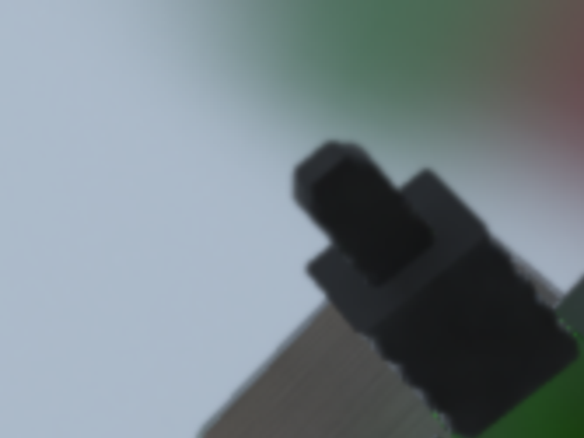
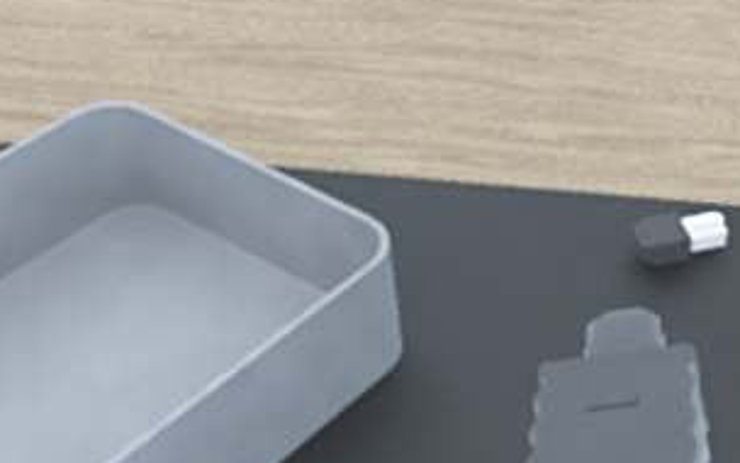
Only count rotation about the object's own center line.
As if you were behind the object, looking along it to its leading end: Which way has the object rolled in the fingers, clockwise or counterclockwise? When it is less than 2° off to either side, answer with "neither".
counterclockwise
